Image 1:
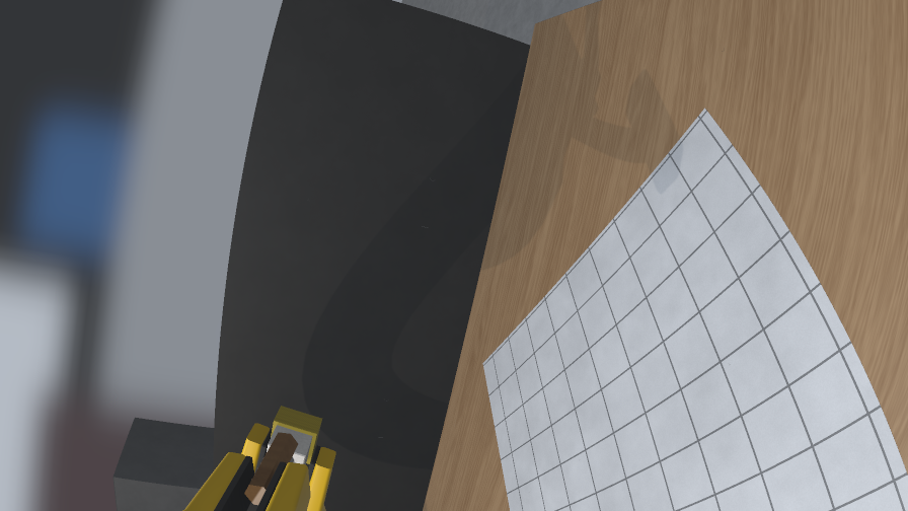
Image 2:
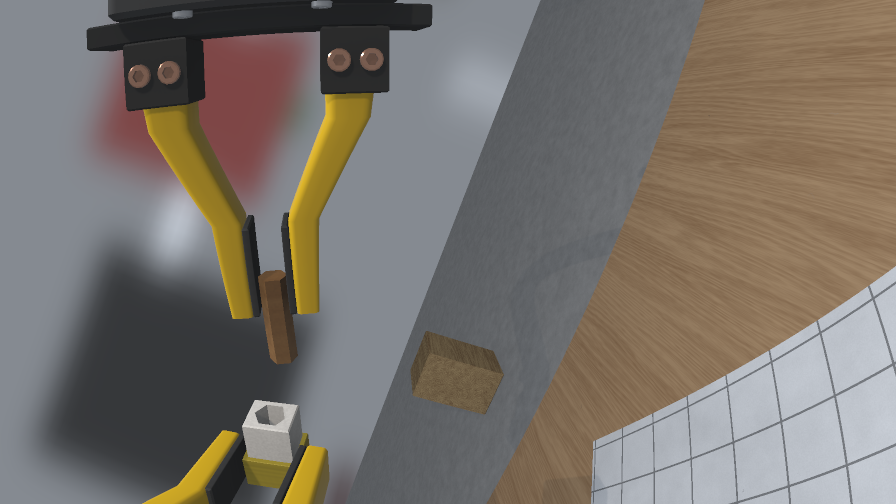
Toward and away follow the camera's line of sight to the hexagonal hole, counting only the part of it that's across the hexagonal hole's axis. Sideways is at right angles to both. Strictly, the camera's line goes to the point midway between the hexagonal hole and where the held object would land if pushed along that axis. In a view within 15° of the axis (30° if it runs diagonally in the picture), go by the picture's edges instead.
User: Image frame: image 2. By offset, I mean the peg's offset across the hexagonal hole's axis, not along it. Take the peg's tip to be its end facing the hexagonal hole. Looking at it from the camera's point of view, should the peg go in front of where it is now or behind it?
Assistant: front

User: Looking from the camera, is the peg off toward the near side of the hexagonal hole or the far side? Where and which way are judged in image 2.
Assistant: Far side

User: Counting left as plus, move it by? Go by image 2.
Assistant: 6 mm

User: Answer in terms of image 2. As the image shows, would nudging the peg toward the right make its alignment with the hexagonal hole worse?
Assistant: Yes

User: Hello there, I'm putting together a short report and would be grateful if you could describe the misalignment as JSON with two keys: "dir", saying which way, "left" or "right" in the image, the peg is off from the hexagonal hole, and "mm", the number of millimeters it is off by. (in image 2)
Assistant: {"dir": "right", "mm": 6}

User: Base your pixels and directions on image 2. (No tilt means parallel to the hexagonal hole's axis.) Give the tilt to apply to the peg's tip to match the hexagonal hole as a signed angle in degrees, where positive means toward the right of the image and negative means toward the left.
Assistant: -3.0°

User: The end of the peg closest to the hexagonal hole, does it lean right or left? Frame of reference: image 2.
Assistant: It leans right.

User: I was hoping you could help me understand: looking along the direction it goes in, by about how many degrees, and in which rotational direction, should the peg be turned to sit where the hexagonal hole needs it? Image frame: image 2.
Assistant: 15.6° clockwise

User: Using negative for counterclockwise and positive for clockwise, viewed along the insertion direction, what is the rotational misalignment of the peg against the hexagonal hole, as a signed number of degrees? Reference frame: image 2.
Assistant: -15.6°
